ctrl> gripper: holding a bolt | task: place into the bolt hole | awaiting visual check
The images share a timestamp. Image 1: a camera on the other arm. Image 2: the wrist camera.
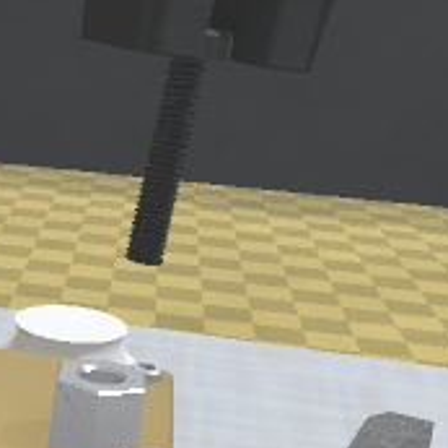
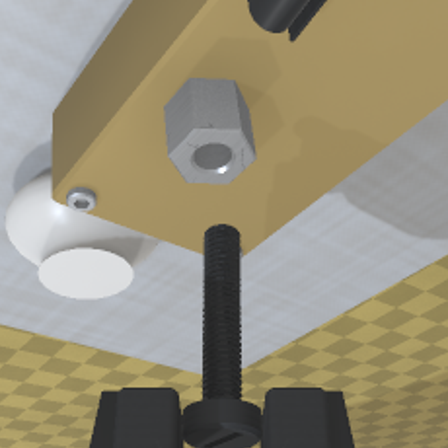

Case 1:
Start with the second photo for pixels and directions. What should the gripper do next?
Tilt the bolt's tail end 6° right, pivoting on its tip. Move the bolt 6 mm to the far side. Then guide it straight in.
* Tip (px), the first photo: (143, 260)
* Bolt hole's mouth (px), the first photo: (101, 374)
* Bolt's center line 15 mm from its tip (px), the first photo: (164, 164)
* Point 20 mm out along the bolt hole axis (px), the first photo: (116, 256)
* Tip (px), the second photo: (222, 234)
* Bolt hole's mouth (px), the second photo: (213, 159)
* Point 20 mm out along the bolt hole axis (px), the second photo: (223, 249)
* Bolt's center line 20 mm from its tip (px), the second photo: (222, 344)
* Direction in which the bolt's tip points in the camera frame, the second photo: [0.00, -0.90, 0.44]
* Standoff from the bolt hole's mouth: 21 mm
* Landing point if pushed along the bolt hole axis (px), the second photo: (210, 135)
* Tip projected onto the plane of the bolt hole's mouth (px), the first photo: (126, 388)
